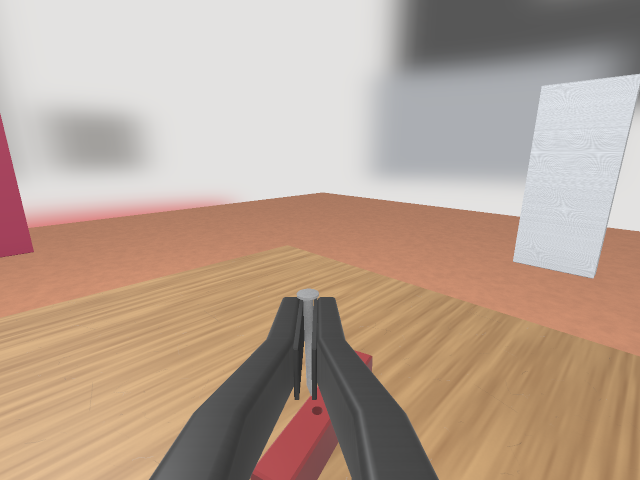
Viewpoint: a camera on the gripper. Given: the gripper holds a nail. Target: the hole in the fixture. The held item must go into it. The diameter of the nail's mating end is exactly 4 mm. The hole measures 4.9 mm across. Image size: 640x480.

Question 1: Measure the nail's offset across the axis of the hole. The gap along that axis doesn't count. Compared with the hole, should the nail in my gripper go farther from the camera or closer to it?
It should go closer to the camera.

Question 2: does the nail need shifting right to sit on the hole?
yes

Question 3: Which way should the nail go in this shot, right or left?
It should go right.

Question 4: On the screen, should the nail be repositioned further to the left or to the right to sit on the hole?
It should be repositioned further to the right.
